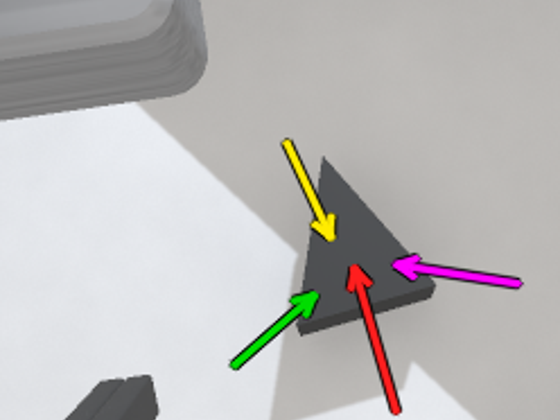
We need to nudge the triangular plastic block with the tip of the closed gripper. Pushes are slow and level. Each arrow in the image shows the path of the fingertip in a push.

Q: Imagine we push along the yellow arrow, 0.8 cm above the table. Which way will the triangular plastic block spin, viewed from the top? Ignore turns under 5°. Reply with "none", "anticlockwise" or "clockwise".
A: clockwise
